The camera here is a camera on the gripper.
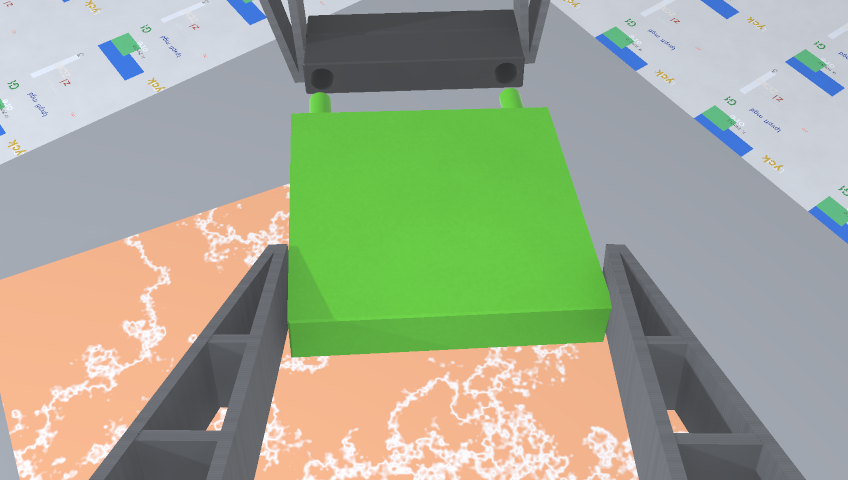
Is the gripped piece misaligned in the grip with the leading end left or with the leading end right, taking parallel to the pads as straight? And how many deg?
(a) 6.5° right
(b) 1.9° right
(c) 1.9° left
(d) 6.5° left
d

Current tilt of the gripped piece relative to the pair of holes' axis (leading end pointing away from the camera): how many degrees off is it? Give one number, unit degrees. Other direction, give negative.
-0.9

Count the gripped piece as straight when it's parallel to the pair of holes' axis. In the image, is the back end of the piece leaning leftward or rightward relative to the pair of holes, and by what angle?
Rightward, 3.1°

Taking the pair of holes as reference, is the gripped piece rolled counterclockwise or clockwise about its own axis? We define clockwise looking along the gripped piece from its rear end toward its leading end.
clockwise

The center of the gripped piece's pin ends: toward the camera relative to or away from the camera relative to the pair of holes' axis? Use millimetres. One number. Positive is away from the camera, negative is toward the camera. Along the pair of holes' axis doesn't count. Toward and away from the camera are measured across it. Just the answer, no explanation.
-0.1

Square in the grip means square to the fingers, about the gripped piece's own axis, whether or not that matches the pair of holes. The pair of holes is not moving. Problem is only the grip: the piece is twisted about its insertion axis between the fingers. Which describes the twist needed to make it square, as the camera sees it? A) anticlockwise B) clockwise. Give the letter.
A

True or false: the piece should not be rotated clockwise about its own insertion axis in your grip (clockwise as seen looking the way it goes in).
True

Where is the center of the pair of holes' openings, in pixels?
[414, 76]

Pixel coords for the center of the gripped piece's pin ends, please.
[415, 97]

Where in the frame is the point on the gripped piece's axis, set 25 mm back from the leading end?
[425, 160]

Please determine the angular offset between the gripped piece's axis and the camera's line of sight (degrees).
35.3

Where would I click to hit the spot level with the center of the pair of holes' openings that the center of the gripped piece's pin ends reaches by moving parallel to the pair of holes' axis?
[414, 75]
